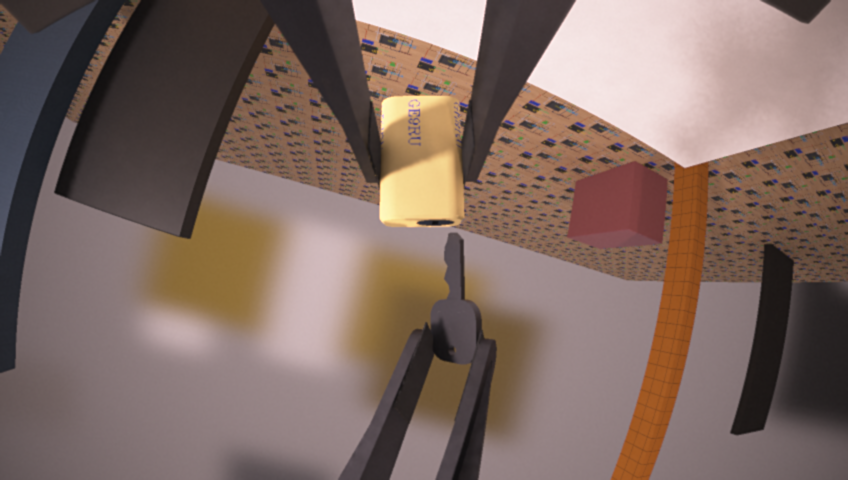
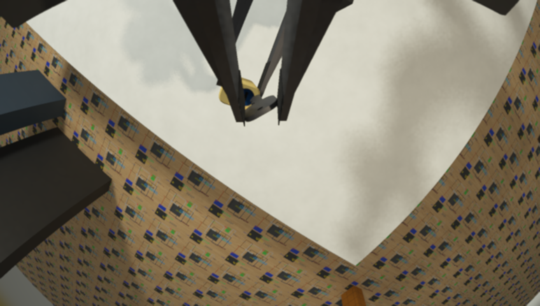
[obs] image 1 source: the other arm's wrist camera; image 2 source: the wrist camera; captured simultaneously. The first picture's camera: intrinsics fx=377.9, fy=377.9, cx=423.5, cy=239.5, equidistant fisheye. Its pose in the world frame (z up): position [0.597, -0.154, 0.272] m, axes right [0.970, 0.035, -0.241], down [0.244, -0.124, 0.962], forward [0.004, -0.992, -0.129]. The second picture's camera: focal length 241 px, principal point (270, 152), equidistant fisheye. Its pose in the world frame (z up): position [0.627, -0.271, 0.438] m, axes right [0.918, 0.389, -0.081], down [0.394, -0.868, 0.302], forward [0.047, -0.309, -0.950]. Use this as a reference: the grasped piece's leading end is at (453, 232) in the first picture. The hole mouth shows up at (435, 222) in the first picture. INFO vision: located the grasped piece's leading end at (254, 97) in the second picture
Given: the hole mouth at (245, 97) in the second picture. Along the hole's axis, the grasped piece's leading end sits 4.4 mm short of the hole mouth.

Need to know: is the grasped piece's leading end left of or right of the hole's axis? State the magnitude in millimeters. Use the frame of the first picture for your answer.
Right, 6.7 mm
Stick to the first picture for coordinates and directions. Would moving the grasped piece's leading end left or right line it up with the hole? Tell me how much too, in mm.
Left, 6.7 mm
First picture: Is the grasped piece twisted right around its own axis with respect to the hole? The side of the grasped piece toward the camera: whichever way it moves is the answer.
Yes
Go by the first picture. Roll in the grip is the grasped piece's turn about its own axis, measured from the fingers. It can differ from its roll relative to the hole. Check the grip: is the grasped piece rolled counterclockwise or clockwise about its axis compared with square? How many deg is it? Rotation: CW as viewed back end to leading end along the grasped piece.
Counterclockwise, 27°
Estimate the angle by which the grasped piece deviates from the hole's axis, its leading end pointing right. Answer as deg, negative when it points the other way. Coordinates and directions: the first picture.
0
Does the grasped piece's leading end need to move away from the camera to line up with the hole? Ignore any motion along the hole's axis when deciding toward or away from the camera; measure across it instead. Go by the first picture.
Yes
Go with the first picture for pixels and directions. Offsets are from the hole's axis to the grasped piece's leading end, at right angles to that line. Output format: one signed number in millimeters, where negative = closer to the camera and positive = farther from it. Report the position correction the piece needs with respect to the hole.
2.4
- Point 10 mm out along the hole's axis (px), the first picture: (435, 248)
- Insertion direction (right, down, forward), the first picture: [-0.01, -0.99, 0.12]
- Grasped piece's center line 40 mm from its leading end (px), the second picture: (260, 108)
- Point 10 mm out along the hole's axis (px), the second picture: (246, 99)
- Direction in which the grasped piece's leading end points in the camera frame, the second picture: [-0.16, -0.40, 0.90]
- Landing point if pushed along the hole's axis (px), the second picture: (254, 96)
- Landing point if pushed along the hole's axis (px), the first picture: (452, 221)
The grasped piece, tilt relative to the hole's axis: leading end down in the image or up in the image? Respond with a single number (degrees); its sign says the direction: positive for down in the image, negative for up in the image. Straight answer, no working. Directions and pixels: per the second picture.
0
